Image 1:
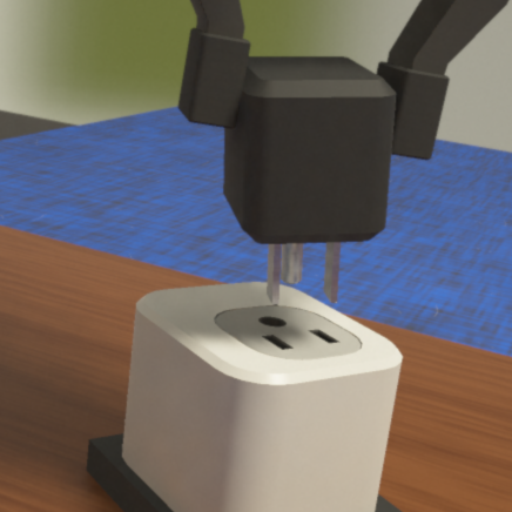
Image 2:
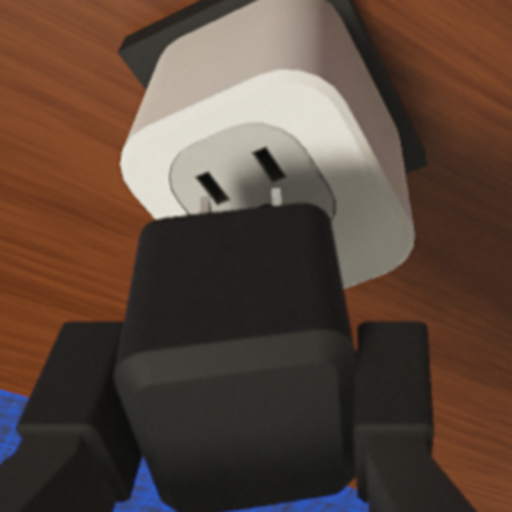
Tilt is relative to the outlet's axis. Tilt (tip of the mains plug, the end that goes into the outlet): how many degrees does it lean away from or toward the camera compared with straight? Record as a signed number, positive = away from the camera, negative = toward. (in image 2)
4°
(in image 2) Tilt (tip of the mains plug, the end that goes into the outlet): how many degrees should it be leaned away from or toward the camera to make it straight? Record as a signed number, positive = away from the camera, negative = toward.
-4°
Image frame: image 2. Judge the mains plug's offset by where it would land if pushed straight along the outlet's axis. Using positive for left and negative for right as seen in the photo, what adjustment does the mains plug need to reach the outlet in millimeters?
-0.7 mm
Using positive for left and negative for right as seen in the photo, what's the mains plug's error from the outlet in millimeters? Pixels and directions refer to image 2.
+0.7 mm
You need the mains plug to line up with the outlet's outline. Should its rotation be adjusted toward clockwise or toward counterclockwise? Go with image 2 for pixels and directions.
It should be adjusted toward counterclockwise.
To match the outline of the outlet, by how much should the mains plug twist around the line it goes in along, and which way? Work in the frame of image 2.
Anticlockwise, 24°.
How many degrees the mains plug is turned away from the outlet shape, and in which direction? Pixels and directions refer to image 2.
24° clockwise
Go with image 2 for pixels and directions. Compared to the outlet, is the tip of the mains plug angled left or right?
Left.
